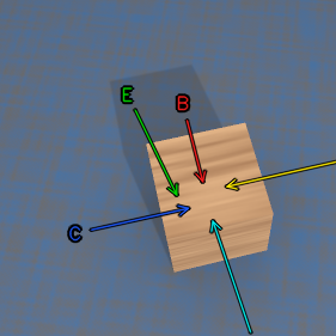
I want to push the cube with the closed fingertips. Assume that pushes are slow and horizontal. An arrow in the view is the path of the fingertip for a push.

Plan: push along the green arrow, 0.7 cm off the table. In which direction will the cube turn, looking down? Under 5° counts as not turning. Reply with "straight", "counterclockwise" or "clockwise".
counterclockwise
